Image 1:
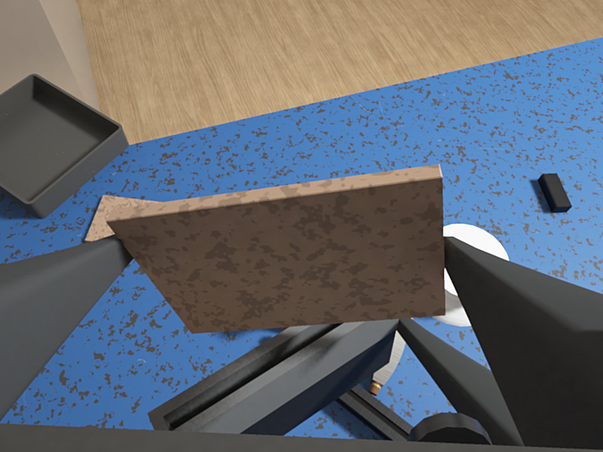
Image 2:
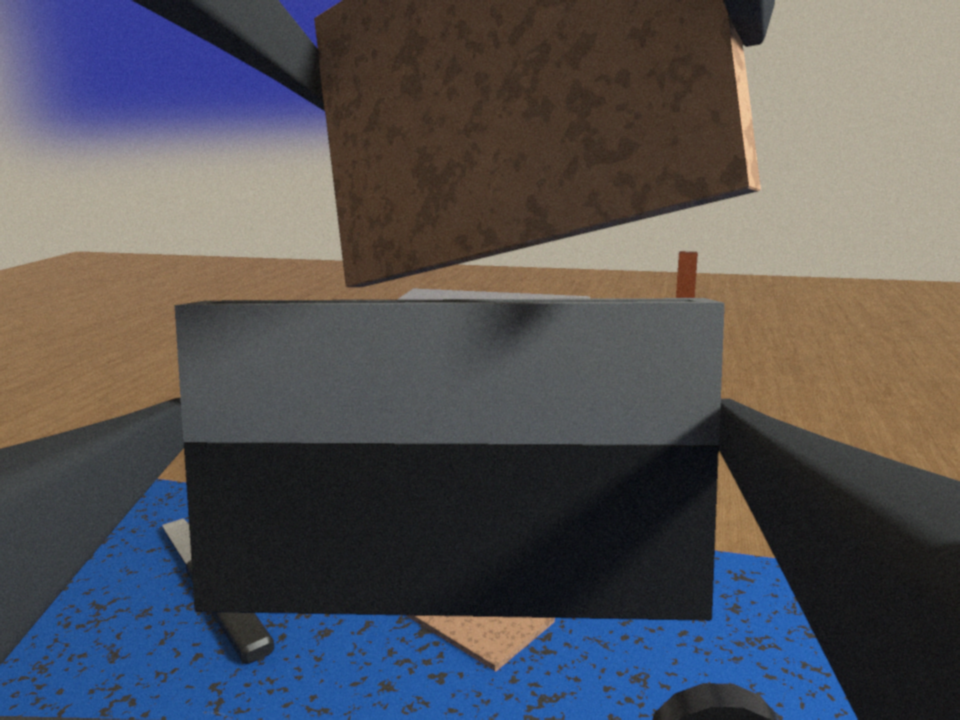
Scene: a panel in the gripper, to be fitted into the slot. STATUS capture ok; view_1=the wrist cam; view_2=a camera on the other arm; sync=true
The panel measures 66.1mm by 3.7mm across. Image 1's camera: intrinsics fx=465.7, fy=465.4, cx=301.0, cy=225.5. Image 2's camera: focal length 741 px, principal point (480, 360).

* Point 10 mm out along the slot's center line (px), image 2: (446, 228)
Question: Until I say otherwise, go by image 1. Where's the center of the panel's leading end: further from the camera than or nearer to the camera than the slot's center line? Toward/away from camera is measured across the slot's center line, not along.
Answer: Further
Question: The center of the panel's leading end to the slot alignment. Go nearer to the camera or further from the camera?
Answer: Nearer
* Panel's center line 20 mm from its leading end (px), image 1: (293, 272)
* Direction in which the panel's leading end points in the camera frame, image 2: [0.12, 0.99, -0.01]
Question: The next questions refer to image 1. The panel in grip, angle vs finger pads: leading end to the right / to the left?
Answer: Right
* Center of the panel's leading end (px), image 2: (513, 248)
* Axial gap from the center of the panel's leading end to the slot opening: 7 mm
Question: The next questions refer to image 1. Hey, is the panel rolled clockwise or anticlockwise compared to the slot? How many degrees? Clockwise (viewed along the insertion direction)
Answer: 36° clockwise
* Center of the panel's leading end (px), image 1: (311, 319)
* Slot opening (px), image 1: (284, 350)
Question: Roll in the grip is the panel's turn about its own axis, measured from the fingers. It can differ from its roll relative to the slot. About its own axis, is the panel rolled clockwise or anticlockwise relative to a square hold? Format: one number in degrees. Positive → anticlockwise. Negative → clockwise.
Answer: 0
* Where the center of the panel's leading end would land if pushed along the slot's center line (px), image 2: (513, 301)
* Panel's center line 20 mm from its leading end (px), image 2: (495, 104)
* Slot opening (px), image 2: (447, 301)
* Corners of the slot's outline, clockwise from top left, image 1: (162, 416), (378, 283), (388, 294), (169, 432)
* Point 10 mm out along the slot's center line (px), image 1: (281, 332)
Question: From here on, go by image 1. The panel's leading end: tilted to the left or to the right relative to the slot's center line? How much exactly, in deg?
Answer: 10° right
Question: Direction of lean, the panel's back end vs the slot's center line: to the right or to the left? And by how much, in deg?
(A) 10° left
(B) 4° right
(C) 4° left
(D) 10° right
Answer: A
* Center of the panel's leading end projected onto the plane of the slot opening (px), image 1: (312, 332)
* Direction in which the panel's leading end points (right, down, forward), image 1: [0.23, 0.68, 0.70]
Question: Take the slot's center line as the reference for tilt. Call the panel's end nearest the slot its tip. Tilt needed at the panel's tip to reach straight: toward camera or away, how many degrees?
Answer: Away, 5°
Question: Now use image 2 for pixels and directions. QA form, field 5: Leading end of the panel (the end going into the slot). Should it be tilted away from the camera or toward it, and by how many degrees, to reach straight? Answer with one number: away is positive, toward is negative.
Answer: 9°
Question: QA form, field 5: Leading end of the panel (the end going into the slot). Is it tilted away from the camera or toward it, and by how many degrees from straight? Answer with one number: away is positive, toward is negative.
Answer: -9°
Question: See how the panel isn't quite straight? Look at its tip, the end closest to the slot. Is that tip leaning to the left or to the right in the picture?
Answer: Right
